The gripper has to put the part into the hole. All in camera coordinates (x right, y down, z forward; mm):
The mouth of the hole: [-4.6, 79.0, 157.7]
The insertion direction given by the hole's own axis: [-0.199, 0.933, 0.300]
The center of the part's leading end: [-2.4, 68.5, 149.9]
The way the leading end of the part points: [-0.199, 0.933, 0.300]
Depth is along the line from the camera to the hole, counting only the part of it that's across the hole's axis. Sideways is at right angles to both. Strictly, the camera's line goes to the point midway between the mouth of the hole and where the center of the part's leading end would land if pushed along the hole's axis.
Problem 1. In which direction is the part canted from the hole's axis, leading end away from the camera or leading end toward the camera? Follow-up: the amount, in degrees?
0°

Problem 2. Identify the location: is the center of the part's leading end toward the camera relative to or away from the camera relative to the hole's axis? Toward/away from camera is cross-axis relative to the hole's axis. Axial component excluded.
Toward

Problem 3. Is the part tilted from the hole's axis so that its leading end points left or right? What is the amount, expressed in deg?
0°
